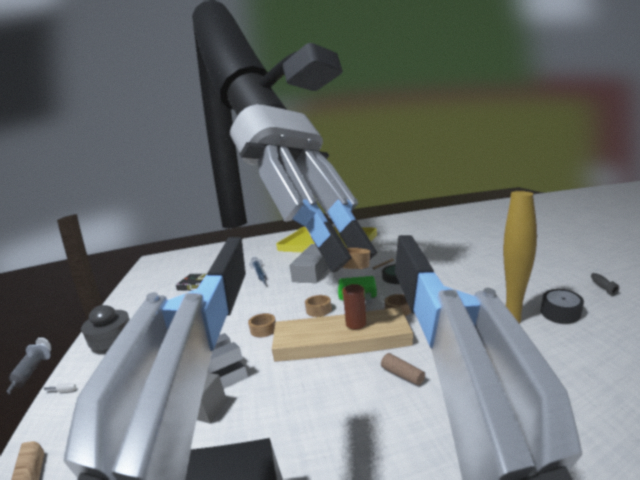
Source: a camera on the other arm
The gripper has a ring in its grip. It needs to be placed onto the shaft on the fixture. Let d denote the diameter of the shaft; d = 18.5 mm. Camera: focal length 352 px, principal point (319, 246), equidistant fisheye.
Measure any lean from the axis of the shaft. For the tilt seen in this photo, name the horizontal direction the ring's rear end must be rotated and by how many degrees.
Left, 7°

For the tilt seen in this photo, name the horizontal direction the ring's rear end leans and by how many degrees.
Right, 7°

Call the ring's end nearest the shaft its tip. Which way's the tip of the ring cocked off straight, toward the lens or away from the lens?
Toward

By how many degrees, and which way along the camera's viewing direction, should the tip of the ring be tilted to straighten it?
9° away from the camera

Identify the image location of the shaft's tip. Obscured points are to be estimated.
(353, 287)

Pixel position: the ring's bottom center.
(352, 265)

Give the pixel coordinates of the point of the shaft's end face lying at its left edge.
(344, 288)

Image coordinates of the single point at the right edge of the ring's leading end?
(369, 266)

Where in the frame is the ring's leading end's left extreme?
(335, 264)

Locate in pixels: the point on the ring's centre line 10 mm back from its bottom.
(352, 253)

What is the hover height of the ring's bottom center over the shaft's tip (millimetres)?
20.2 mm

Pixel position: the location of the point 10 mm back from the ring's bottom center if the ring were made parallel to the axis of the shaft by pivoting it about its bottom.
(351, 253)

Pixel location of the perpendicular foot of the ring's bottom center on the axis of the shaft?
(351, 265)

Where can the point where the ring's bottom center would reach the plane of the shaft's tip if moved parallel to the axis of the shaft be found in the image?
(354, 287)

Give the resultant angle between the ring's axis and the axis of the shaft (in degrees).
12°
